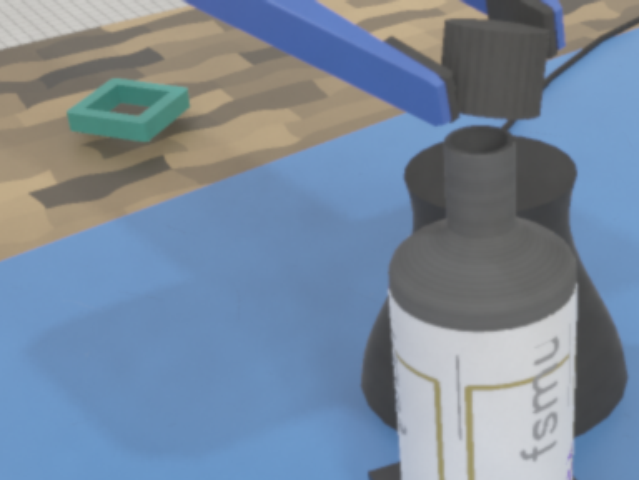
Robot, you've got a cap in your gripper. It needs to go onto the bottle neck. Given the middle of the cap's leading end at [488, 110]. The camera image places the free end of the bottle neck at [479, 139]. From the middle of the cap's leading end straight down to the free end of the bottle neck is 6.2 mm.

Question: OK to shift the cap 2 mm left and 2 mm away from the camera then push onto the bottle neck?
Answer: Not yet. Tilt the cap's top 7° left and 15° toward the camera, pivoting on its lower end. Then make that move, and slide it straight on.

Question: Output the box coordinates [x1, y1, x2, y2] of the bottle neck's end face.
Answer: [443, 124, 515, 155]

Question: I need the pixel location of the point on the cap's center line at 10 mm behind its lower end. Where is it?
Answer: [494, 49]

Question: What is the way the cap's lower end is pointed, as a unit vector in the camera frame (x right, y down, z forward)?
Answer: [-0.10, 0.93, 0.36]

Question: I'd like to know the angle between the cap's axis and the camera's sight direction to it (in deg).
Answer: 81°

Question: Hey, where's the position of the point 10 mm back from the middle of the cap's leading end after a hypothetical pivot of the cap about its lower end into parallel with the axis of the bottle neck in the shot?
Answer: [487, 53]

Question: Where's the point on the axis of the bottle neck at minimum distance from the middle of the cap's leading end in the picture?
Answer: [478, 106]

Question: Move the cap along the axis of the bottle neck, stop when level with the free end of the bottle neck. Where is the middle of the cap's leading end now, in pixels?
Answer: [489, 143]
